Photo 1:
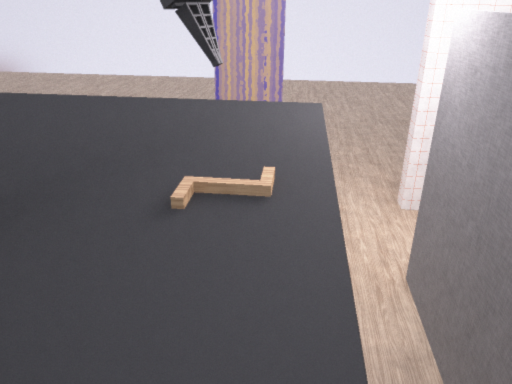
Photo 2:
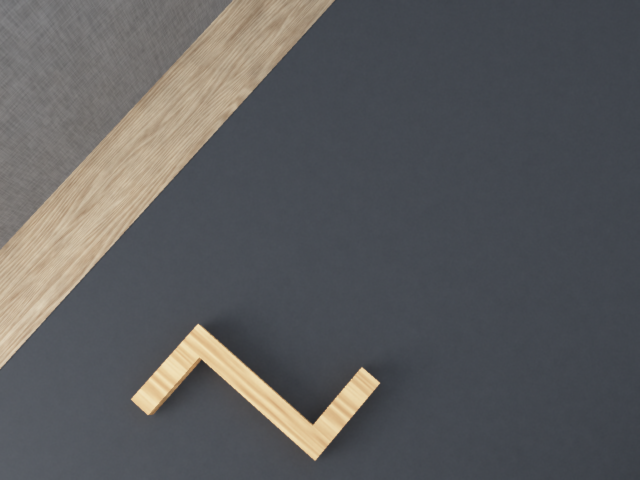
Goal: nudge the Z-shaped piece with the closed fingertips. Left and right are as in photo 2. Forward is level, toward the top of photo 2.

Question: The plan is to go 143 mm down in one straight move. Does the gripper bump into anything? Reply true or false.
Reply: false
